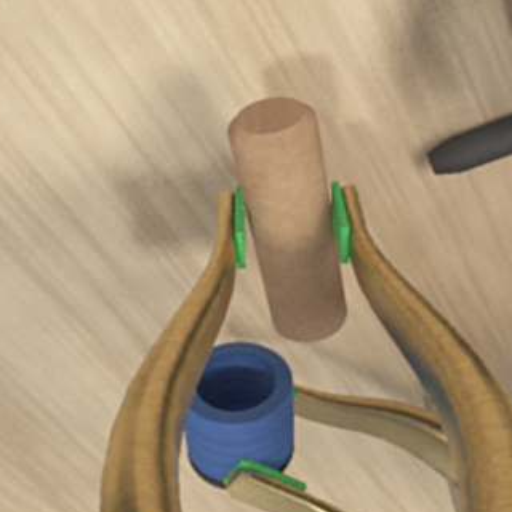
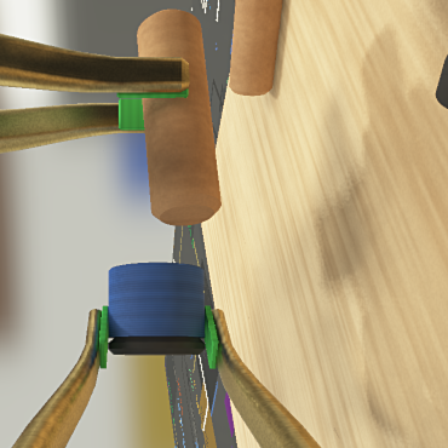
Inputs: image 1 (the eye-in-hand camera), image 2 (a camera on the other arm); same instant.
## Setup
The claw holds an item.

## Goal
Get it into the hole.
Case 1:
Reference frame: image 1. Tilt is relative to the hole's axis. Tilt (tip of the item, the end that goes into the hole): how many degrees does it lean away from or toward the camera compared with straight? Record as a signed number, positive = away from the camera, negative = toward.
4.0°
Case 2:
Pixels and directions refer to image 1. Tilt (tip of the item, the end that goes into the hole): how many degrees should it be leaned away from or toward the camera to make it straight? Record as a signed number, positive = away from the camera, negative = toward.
-4.0°
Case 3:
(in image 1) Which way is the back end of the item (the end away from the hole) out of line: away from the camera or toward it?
Toward it
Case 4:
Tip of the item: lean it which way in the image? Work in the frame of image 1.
Left
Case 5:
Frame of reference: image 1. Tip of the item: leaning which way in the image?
Right
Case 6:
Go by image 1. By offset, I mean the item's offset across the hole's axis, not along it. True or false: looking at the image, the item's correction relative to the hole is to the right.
False
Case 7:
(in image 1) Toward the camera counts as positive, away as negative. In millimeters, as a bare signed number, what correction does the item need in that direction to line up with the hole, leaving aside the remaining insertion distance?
7.5
